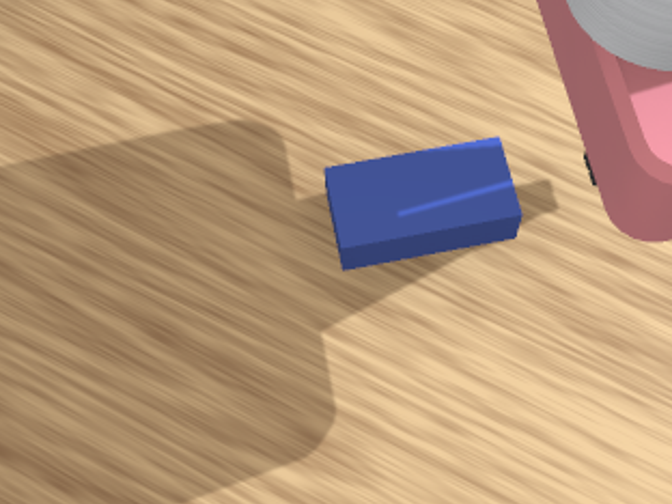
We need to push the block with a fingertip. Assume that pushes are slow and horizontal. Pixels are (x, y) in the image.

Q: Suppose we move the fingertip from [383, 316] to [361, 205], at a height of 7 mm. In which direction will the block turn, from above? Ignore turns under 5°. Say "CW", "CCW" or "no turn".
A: CW
